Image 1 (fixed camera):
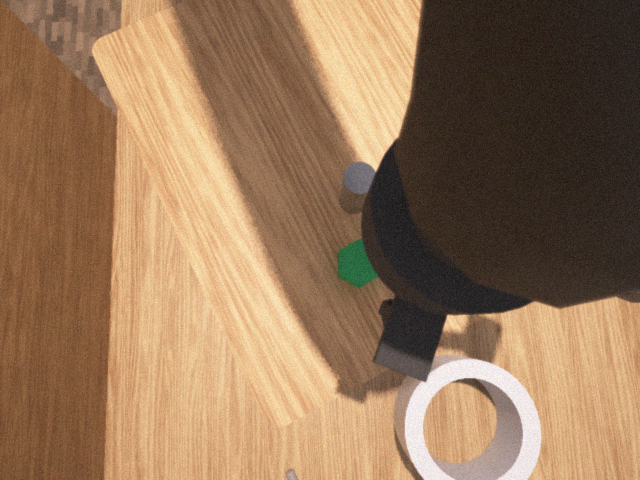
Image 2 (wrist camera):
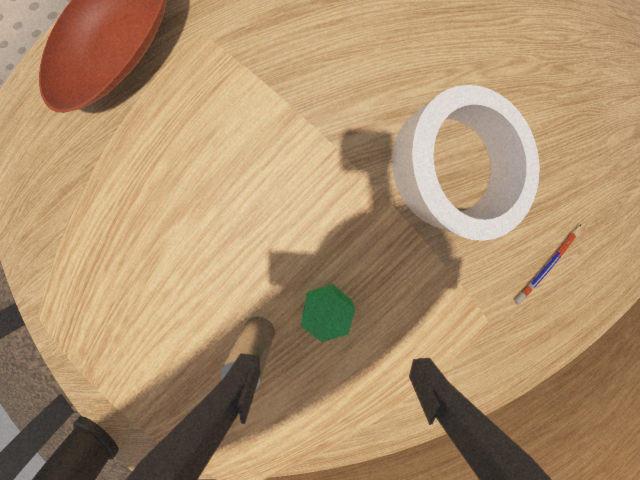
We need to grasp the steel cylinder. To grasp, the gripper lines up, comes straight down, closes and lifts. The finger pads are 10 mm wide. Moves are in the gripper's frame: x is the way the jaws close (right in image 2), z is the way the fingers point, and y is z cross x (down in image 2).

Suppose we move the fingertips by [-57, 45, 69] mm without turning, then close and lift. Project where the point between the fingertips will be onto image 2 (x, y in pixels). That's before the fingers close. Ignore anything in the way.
[247, 354]

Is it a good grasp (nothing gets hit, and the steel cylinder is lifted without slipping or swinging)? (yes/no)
yes

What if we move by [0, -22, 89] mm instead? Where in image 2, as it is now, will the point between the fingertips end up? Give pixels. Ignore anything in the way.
[332, 263]

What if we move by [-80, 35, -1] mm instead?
[176, 402]

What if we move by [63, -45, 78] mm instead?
[429, 237]

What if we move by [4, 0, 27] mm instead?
[342, 337]

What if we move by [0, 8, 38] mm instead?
[331, 339]

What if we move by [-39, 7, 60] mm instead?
[269, 317]

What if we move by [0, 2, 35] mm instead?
[333, 333]

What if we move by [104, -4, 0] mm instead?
[532, 345]
